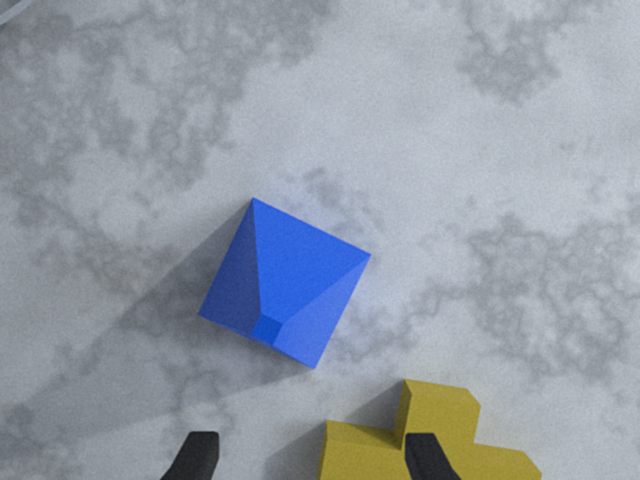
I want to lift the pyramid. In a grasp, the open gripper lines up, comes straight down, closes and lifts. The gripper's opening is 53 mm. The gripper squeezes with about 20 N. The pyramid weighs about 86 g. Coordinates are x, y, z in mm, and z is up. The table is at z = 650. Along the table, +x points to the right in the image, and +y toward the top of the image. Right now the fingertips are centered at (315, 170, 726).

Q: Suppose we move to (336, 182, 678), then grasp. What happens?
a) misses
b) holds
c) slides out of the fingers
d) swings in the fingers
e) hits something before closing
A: e
